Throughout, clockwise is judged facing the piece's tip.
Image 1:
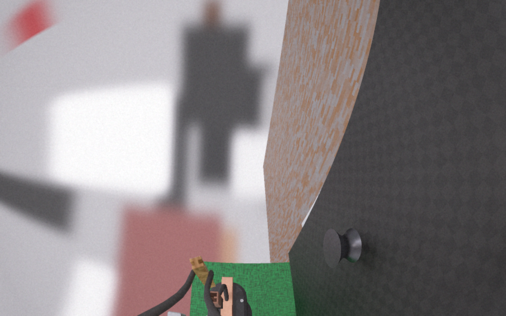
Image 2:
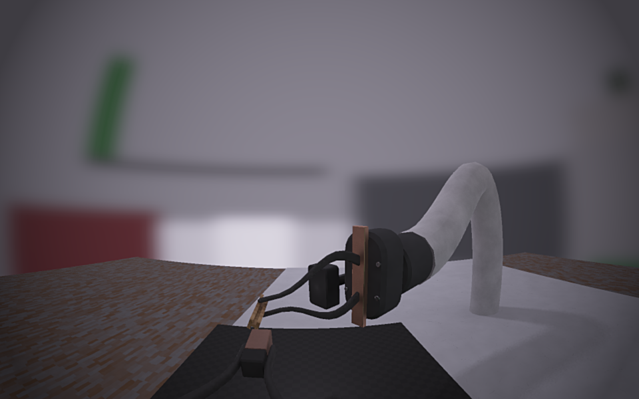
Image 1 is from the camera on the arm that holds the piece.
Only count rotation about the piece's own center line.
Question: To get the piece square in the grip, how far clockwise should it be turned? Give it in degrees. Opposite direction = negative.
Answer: -23
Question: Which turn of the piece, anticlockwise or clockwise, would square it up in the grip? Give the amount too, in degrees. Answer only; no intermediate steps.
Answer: 23 deg anticlockwise
